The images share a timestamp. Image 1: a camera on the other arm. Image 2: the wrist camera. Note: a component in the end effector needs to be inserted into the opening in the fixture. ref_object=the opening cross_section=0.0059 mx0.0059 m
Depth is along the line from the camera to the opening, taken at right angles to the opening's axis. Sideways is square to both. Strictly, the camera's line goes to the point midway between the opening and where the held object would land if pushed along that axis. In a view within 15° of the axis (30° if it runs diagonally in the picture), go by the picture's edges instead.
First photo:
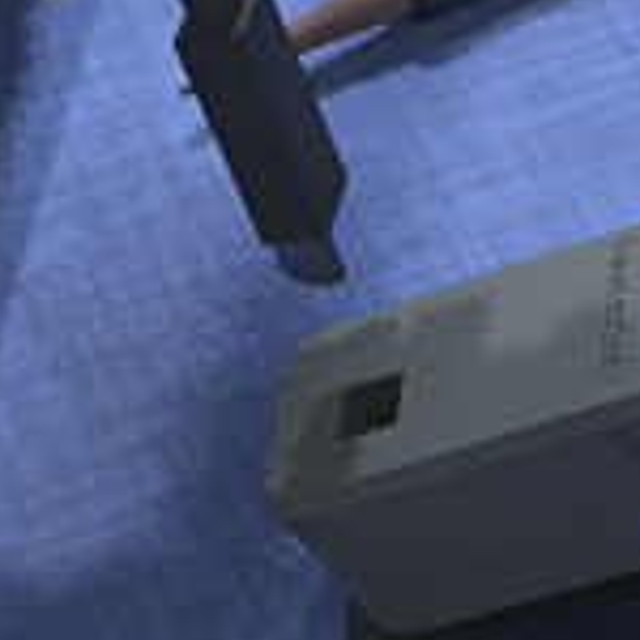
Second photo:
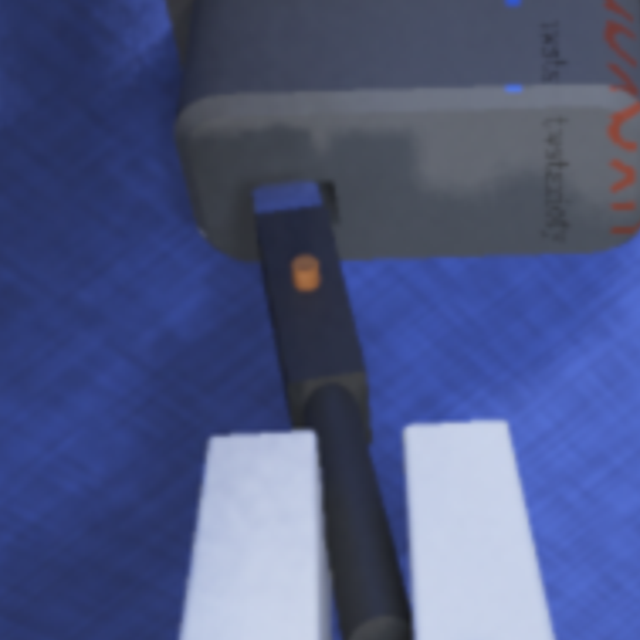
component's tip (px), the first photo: x=332, y=272
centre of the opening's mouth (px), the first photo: x=370, y=406
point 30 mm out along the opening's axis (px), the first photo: x=161, y=170
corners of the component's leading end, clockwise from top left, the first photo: x=319, y=261, x=354, y=258, x=346, y=283, x=310, y=287
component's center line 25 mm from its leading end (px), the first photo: x=227, y=30
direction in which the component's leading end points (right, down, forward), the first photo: [0.24, 0.71, 0.66]
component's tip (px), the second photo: x=283, y=196
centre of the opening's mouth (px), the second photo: x=305, y=204
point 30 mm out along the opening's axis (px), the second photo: x=281, y=469
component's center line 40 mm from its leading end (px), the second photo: x=359, y=543
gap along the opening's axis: 7.6 mm
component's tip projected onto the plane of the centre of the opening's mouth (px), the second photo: x=290, y=134
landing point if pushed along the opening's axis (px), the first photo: x=380, y=328
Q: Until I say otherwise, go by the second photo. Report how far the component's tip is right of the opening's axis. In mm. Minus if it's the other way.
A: -1.9
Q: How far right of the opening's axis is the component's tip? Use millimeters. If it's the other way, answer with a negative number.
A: -1.9
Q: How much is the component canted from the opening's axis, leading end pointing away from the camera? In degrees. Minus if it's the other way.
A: 9
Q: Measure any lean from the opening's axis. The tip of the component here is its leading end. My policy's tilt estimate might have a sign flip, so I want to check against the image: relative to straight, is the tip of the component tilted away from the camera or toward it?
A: The tip is tilted away from the camera.
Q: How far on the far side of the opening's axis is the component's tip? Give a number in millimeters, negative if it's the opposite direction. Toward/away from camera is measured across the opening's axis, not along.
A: -8.5
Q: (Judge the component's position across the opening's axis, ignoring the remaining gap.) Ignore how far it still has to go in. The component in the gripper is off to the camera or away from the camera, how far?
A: To the camera, 8.5 mm.
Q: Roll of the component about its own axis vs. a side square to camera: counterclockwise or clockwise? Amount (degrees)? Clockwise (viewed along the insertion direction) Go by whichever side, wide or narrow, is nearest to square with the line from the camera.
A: clockwise, 5°
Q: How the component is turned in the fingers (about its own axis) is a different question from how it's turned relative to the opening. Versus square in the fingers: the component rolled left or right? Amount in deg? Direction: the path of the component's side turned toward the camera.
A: 0°
